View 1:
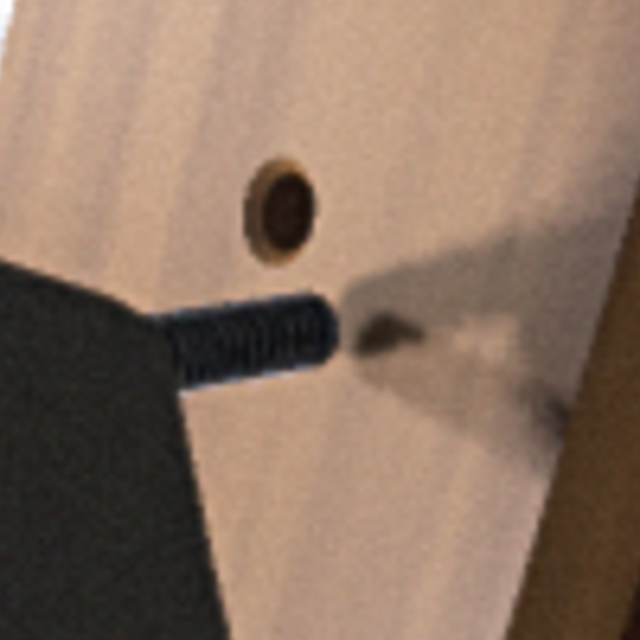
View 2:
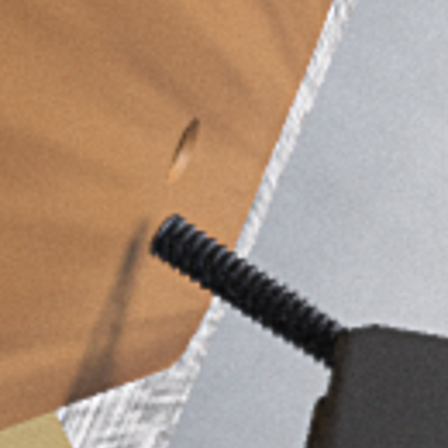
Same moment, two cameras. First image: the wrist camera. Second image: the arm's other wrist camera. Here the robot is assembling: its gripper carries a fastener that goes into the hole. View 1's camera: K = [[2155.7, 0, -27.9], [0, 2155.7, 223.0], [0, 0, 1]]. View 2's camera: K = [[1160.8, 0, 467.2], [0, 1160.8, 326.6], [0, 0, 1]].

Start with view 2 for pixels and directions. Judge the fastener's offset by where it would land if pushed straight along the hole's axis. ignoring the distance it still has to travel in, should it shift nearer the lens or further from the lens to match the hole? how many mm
further from the lens, 4.2 mm
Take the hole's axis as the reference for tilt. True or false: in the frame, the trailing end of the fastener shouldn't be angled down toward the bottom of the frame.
True
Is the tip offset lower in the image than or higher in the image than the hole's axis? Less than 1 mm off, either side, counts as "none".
lower
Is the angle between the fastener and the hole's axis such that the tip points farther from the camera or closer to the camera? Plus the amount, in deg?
farther, 5.4°
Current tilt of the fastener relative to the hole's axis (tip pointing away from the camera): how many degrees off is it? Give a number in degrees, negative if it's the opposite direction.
5.4
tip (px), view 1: (312, 329)
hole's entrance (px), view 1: (278, 211)
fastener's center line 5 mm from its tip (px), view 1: (245, 340)
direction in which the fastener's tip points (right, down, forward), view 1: [0.75, -0.07, 0.66]
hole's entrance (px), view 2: (184, 150)
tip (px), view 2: (162, 233)
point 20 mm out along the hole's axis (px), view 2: (410, 244)
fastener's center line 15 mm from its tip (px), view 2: (322, 338)
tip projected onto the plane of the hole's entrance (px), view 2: (141, 224)
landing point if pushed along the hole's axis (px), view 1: (339, 331)
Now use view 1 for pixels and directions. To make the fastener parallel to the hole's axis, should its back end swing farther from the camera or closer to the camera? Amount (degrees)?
farther, 9.1°
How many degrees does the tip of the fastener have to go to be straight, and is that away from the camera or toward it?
9.1°, toward the camera
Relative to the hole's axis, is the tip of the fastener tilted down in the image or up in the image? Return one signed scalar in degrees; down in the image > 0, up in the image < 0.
-7.9
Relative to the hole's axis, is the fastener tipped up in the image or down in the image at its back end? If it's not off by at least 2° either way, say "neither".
down
